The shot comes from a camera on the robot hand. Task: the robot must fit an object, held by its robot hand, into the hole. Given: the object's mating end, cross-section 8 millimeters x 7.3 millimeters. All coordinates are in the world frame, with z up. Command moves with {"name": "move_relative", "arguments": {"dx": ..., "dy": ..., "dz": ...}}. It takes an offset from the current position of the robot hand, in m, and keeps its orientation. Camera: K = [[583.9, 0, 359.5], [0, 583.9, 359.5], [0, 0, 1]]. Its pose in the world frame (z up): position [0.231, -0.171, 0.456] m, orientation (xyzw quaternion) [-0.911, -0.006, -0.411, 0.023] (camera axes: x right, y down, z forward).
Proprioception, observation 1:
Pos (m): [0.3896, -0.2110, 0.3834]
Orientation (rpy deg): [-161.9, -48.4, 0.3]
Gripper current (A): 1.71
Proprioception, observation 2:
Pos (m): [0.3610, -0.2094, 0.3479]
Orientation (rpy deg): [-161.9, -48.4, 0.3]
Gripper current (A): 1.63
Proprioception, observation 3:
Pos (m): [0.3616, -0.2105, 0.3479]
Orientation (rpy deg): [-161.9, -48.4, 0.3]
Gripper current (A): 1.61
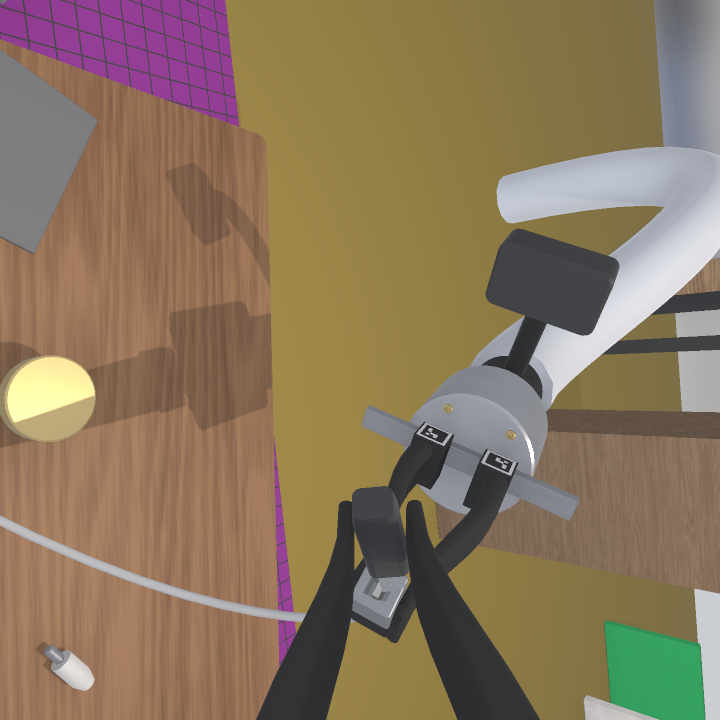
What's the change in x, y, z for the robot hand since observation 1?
[-0.0280, 0.0005, -0.0355]
